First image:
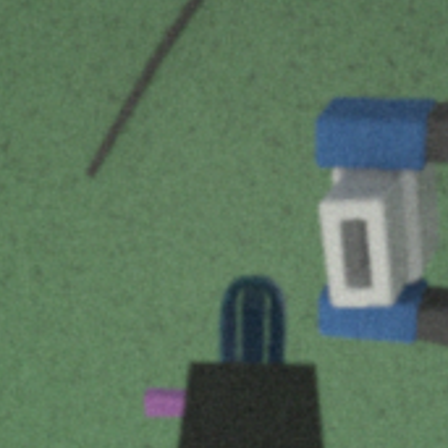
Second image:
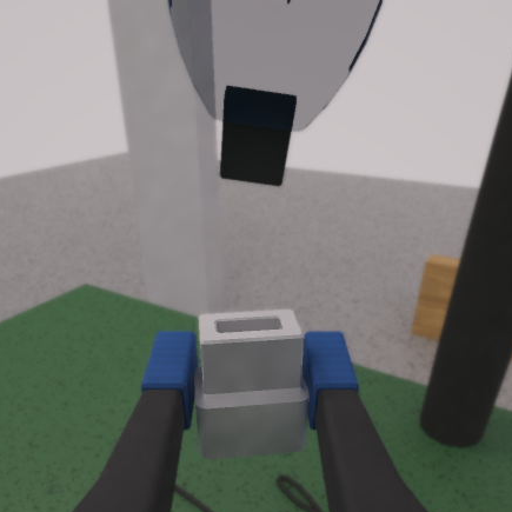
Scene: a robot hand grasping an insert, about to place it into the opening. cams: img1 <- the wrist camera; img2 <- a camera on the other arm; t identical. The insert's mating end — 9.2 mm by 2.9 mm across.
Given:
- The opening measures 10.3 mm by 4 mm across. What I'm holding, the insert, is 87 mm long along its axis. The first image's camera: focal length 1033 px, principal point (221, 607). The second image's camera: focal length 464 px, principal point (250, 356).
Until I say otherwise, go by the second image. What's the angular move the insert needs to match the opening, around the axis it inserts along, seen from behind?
10 degrees counterclockwise
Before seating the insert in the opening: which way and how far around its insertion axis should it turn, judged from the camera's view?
counterclockwise 10°
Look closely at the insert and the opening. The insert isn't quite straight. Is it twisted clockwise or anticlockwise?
clockwise
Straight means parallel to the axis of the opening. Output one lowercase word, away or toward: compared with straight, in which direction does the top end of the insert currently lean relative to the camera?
toward
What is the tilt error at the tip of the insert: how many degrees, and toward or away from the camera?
21° away from the camera
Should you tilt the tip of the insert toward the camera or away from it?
toward
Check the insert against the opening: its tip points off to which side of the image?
Left
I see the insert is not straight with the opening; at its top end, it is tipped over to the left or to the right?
It is tipped to the right.
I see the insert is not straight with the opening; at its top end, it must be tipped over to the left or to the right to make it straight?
It must be tipped to the left.
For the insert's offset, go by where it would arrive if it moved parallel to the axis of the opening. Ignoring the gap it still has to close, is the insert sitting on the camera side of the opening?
No
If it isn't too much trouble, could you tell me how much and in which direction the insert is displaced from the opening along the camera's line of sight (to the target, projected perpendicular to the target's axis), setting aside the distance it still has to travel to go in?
8 mm away from the camera
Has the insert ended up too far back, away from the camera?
Yes
